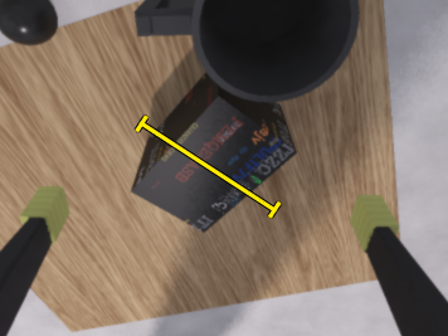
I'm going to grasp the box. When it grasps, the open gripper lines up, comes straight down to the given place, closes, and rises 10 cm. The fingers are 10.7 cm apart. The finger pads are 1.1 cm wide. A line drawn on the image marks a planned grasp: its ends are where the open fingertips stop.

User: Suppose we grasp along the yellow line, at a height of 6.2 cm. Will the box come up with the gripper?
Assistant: No.
